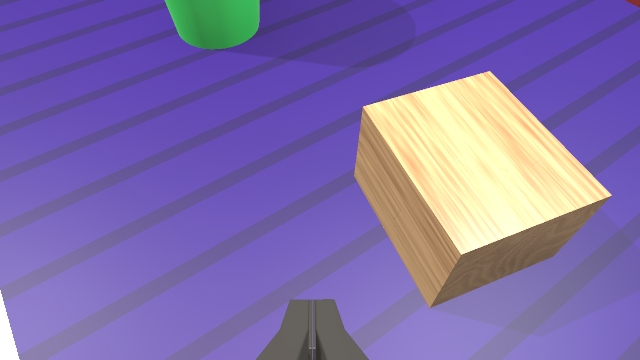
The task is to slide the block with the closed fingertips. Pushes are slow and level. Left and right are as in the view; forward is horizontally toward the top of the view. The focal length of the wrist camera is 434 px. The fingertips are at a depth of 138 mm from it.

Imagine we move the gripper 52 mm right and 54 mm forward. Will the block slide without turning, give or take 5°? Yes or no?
Yes

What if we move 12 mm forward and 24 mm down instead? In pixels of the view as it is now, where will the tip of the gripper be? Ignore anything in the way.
(312, 311)

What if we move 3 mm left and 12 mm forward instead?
(305, 285)

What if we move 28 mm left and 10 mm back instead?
(218, 353)
